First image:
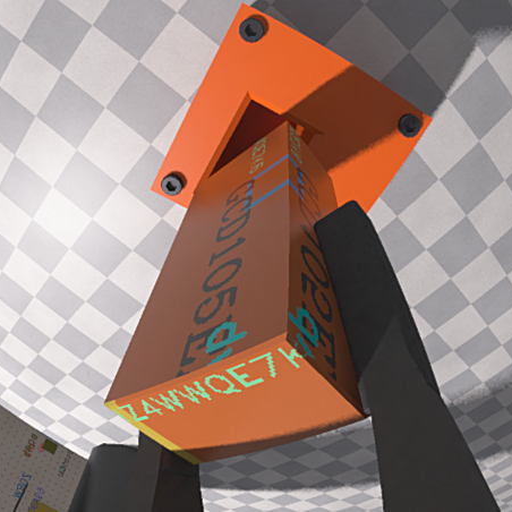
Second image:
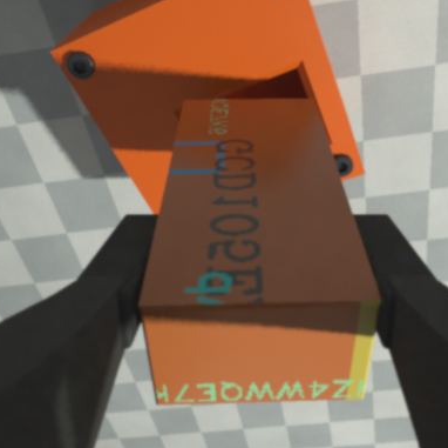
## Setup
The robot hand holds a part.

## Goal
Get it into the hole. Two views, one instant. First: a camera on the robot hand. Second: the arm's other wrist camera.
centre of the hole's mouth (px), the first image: [256, 164]
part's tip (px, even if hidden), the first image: [263, 181]
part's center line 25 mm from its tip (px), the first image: [257, 232]
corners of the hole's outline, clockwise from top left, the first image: [251, 100], [315, 136], [260, 221], [201, 190]
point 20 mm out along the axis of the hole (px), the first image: [253, 193]
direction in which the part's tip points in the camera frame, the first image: [0.21, -0.50, 0.84]
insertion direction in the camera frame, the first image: [0.18, -0.46, 0.87]
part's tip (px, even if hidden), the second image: [249, 136]
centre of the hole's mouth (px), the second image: [254, 127]
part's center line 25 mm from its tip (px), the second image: [252, 189]
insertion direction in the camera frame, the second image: [0.01, -0.59, 0.81]
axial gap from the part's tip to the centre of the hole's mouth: 9.8 mm
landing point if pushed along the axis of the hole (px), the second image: [250, 119]
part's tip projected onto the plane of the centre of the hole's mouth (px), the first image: [264, 168]
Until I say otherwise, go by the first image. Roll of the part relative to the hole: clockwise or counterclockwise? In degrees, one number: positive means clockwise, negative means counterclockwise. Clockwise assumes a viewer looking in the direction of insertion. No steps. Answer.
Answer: 22
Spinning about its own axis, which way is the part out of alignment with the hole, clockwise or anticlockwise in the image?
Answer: It's out clockwise.
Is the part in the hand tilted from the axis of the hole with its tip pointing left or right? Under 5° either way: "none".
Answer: none
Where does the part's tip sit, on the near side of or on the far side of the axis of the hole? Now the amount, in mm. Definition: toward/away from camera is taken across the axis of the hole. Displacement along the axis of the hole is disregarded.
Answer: far side, 1.0 mm
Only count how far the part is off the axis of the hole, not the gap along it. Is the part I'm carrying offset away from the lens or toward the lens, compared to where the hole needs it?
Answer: It's offset away from the lens.
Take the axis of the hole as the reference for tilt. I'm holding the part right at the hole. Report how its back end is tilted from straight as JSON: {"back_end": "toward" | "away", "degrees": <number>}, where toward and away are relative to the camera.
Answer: {"back_end": "away", "degrees": 3}
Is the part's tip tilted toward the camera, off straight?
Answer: Yes.
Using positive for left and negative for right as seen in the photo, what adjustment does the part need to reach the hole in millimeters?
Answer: +2.3 mm
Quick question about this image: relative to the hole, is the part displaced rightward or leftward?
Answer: It's displaced rightward.
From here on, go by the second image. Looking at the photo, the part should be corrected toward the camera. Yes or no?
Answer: No
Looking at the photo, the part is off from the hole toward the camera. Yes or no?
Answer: Yes
